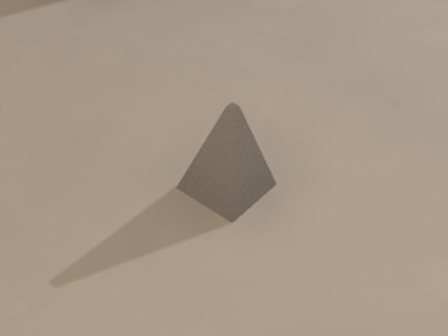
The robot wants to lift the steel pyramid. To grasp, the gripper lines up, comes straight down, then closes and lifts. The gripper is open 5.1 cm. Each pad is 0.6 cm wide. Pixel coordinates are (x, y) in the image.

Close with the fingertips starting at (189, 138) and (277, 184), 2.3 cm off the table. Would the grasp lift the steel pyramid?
Yes.
